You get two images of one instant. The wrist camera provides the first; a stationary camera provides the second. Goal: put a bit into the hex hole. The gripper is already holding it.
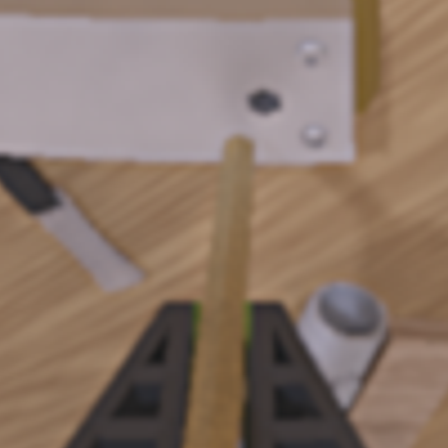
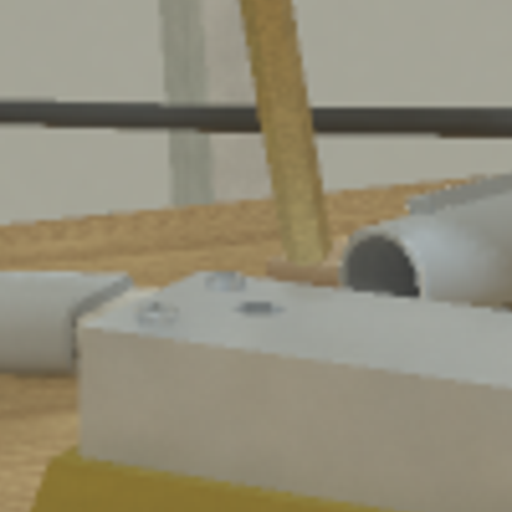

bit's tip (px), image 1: (239, 147)
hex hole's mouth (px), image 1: (264, 102)
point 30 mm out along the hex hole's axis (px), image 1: (252, 256)
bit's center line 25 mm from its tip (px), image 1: (232, 227)
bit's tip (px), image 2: (309, 256)
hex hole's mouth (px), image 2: (259, 309)
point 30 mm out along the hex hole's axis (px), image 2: (266, 13)
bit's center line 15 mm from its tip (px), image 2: (286, 125)
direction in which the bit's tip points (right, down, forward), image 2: [0.16, 0.85, 0.50]
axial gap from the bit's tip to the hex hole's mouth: 5.1 mm
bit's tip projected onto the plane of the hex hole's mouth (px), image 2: (307, 304)
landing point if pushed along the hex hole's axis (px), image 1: (242, 124)
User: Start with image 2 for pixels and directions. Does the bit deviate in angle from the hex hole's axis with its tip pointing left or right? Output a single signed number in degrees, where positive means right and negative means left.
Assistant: 10
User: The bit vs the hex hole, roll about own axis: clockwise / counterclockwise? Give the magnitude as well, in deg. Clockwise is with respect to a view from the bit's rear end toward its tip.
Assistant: Can't tell exactly from this view: probably between 14 degrees clockwise and 23 degrees counterclockwise. I'd look again from closer, or from another side.
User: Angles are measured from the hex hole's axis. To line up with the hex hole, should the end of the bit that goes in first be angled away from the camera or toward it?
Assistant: toward
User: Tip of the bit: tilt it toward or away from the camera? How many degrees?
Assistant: Toward, 17°
